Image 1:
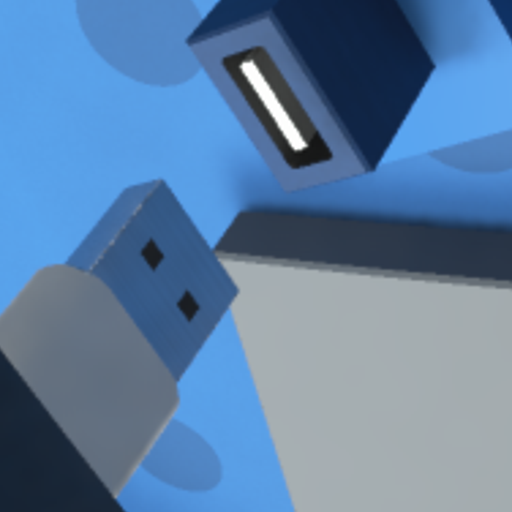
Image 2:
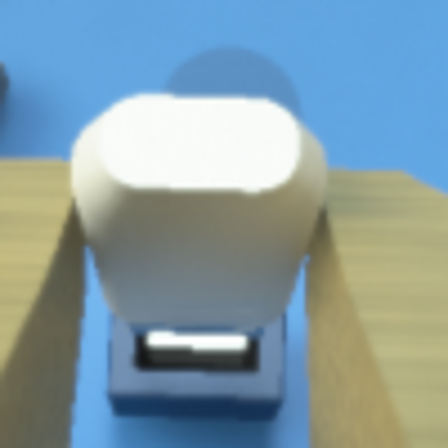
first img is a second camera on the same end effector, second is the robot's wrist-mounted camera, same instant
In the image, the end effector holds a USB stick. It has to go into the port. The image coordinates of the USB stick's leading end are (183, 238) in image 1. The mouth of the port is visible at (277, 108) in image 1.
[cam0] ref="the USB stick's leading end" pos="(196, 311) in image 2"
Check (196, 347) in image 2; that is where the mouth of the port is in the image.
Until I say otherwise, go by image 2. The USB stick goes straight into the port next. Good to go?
Yes. It's lined up and straight, so guide it straight in.
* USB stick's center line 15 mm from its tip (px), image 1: (90, 364)
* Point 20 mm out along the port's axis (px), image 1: (173, 252)
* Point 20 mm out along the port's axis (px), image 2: (198, 309)
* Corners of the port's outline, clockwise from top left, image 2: (134, 319), (260, 323), (259, 374), (132, 370)
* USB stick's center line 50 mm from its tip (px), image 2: (199, 150)
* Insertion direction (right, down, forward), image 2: [0.04, 0.24, 0.97]
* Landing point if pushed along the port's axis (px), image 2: (195, 344)
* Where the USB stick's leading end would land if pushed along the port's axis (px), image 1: (276, 110)
